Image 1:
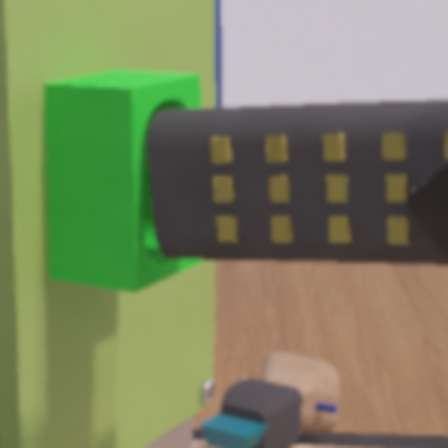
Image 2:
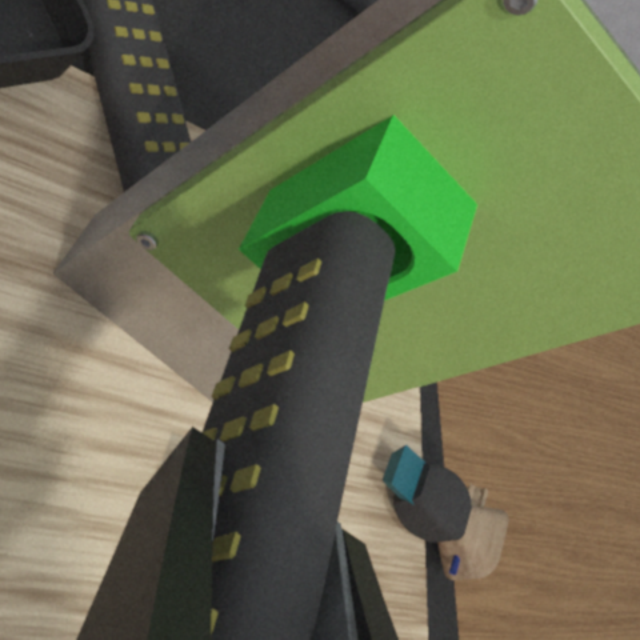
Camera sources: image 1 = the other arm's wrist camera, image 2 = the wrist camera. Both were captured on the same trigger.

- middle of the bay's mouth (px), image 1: [169, 180]
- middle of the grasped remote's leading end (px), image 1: [168, 184]
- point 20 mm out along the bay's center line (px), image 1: [253, 190]
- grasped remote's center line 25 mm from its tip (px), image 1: [278, 182]
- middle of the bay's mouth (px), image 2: [341, 259]
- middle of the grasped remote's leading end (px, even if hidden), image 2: [328, 255]
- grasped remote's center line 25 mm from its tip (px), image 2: [303, 340]
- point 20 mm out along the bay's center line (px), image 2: [313, 326]
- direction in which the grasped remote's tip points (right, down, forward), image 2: [0.24, -0.70, 0.67]
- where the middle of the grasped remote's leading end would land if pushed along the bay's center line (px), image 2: [330, 249]
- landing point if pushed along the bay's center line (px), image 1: [160, 183]
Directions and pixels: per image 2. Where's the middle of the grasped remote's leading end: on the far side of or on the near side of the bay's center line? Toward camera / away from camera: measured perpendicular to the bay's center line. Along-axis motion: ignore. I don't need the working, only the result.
near side
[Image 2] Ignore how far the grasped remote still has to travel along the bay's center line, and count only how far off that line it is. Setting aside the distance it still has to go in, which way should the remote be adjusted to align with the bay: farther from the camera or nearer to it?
Farther
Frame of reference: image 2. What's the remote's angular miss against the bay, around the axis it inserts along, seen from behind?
2 degrees clockwise
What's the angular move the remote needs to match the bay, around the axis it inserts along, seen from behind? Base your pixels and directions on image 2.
2 degrees counterclockwise
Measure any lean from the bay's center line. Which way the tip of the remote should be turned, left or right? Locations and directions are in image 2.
It should be turned to the right.
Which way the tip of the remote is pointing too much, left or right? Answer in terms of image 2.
It points too much to the left.
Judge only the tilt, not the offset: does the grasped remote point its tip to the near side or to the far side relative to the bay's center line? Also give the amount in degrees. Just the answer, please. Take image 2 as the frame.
far side, 4 degrees
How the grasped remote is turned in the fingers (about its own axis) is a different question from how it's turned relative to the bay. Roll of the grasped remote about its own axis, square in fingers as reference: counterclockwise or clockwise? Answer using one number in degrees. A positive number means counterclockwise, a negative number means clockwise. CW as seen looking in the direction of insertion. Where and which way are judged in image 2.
-14
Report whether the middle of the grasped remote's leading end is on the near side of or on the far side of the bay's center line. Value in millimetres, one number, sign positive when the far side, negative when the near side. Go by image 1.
-3.6
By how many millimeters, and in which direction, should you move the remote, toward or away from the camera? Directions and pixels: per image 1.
3.6 mm away from the camera
